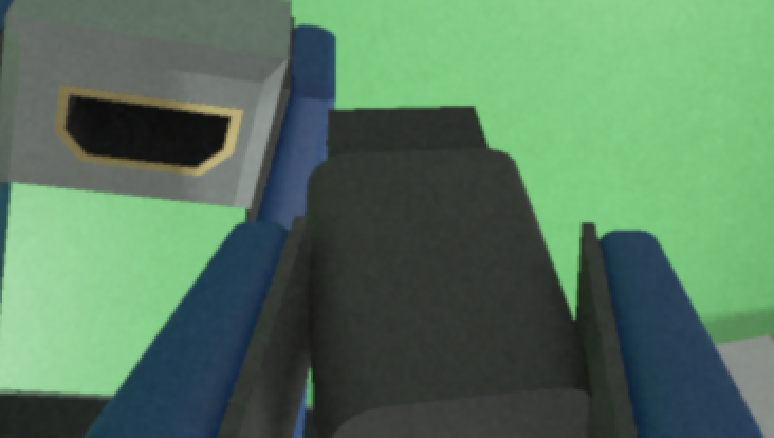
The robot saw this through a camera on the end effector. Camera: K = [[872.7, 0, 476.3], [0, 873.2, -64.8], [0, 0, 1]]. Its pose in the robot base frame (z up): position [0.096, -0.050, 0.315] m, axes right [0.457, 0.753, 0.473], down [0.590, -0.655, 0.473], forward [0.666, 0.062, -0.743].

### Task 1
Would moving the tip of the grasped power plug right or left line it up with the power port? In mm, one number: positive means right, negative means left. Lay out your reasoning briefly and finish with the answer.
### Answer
Leading end at [399, 134], power port at [147, 133]
Gap along the axis ≈ 2.2 mm
Pushed straight in, it lands at [398, 122]
Its miss has a component of 249.9 px right
Scale that way ≈ 8.01 px/mm
Offset = 249.9 / 8.01 = 31.2 mm
Answer: -31.2
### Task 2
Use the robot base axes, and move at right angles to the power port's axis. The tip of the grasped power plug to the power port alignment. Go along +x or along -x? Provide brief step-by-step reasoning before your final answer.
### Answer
Move right ≈ -31.2 mm, along [0.63, 0.69, 0.35]
Move to the far side ≈ 3.3 mm, along [0.74, -0.67, 0.00]
x: -31.2 × 0.63 + 3.3 × 0.74 = -17.2 mm
Answer: -x
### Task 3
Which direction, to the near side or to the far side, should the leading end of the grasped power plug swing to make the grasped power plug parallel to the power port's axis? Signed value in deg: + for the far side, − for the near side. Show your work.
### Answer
If it were straight, the grasped power plug would be seen about 41° from end-on
It's seen about 39° from end-on
Its back end leans 41 - 39 = 2° to the near side, so its leading end points to the far side
Answer: -2
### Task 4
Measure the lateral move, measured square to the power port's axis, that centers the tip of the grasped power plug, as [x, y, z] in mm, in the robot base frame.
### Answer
[-17.3, -23.9, -10.8]
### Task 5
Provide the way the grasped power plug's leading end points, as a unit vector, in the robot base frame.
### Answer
[0.23, 0.18, -0.95]
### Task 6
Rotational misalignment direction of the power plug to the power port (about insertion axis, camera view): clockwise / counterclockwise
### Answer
counterclockwise
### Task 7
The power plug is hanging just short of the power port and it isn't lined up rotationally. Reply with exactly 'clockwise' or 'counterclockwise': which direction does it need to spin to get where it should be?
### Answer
clockwise
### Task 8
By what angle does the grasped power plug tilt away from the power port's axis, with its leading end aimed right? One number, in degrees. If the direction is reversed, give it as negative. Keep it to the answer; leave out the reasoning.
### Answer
-3
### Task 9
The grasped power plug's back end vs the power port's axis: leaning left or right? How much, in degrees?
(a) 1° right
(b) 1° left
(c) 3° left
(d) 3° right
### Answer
d
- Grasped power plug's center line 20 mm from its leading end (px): [423, 250]
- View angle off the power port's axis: 42°
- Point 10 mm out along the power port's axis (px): [131, 192]
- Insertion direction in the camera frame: [-0.14, -0.47, 0.87]
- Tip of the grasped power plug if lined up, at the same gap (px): [143, 145]
